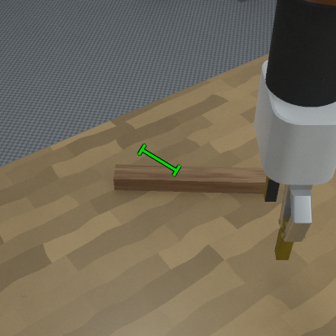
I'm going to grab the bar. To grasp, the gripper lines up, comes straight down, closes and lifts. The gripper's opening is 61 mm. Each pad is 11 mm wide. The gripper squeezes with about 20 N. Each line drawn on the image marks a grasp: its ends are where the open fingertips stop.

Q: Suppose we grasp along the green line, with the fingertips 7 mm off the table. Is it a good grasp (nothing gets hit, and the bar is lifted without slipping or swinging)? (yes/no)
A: no
